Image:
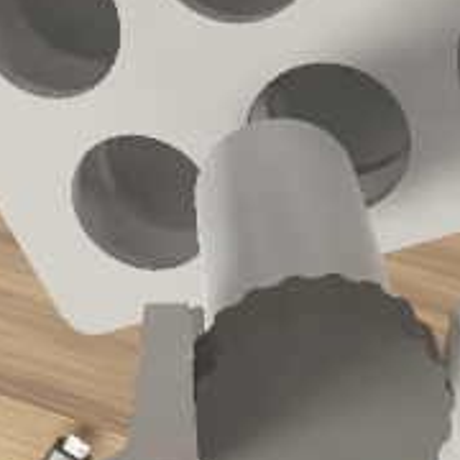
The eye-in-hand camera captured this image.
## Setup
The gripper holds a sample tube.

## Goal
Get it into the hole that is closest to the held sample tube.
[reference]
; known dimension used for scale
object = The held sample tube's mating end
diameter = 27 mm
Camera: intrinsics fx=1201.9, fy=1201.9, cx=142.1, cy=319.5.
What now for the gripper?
Swing the sample tube's back end 17.0° to the left and 6.6° further from the camera, pivoting on its tip. Shift the sample tube 4 mm to the right and 9 mm nearer to the camera. Then guide it straight in.

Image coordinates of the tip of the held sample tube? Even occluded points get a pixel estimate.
(274, 189)

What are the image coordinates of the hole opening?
(326, 141)

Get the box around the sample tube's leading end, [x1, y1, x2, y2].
[203, 123, 346, 250]

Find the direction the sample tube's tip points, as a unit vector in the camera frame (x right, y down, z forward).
[0.00, -0.56, 0.83]

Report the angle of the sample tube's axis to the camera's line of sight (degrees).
28.6°

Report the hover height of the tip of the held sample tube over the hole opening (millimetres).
5 mm

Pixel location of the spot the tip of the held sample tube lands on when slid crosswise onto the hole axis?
(320, 155)

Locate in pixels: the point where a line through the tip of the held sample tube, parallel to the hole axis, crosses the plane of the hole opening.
(281, 175)

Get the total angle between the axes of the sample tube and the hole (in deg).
18.2°
